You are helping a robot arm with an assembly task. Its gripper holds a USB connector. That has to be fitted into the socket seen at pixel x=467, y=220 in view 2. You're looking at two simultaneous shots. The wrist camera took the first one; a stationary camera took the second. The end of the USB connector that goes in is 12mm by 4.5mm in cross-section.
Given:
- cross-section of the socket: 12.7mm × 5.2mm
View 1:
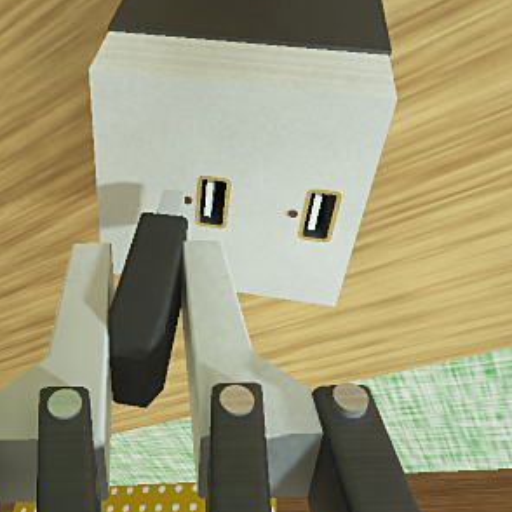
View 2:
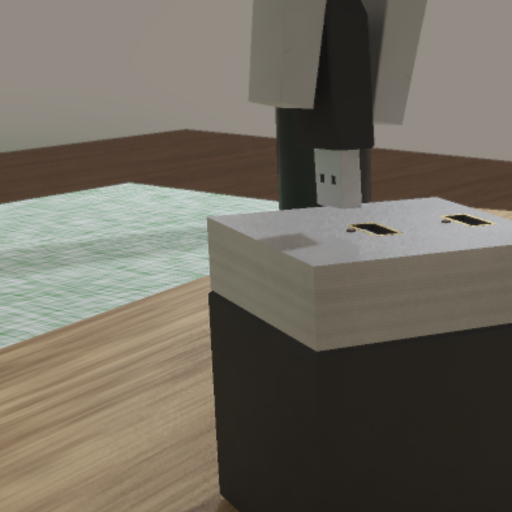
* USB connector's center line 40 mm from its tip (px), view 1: (134, 361)
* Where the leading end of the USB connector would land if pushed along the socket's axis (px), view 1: (178, 196)
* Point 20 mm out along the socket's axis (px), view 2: (467, 128)
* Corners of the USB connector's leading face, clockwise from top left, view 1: (163, 188), (185, 190), (184, 235), (163, 233)
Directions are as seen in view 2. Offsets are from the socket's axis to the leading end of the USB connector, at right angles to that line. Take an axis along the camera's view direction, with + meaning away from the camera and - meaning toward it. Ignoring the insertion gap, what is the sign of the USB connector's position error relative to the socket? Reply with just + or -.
-
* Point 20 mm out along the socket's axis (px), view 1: (319, 286)
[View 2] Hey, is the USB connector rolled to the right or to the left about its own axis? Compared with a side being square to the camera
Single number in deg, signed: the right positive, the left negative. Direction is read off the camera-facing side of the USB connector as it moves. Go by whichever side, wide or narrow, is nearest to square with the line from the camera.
26
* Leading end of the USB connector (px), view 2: (339, 206)
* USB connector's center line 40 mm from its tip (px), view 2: (327, 5)
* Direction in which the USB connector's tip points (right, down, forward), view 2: [0.02, 0.97, 0.24]
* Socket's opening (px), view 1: (319, 216)
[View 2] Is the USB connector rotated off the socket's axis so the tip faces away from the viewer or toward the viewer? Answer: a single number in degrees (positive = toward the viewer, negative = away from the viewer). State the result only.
3
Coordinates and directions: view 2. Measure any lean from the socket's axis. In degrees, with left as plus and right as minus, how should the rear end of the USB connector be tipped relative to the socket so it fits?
-2°
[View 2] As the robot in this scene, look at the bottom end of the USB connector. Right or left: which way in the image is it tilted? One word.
right
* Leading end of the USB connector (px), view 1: (174, 212)
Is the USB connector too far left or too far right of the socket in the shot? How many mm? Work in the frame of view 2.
Left, 27.1 mm
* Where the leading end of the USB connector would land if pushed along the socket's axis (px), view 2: (340, 231)
